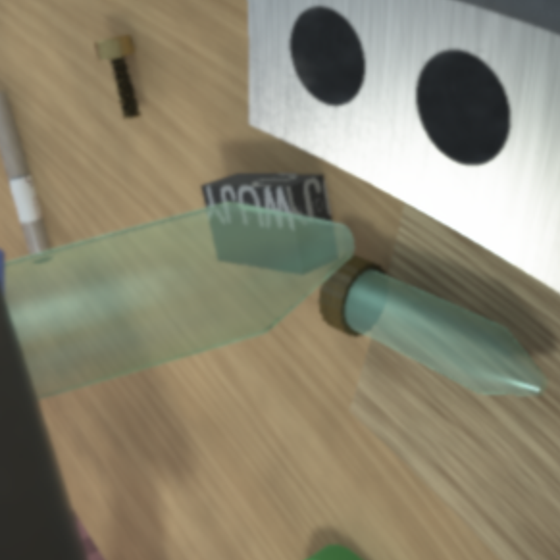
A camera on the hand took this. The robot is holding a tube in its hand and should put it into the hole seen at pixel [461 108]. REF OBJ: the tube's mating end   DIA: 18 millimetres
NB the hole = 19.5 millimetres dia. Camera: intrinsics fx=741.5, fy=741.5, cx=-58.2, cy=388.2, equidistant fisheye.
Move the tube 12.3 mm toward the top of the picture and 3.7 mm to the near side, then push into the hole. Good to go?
Not yet. Tilt the tube's rear end 5.7 deg toward the bottom of the picture and 15.5 deg to the near side, pivoting on its tip. Then make that move, and guide it straight in.
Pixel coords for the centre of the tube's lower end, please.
[346, 240]
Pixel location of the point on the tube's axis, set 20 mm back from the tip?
[219, 275]
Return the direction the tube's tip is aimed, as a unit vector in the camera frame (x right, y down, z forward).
[0.96, -0.28, -0.08]
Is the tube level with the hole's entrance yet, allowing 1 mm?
No
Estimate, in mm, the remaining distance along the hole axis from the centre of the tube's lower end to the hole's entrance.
34.6 mm
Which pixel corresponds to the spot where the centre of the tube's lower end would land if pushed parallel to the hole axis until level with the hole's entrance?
[473, 185]
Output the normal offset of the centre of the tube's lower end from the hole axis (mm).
12.8 mm
